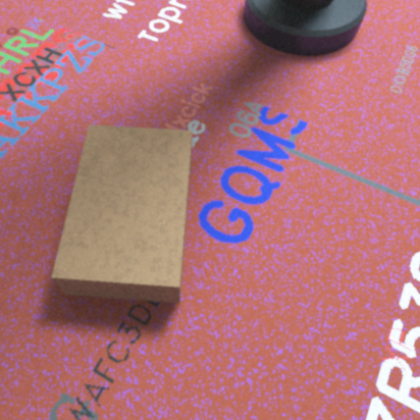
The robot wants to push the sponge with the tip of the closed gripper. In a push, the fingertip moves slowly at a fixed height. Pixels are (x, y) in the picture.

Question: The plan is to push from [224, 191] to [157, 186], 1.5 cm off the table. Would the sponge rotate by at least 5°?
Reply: Yes
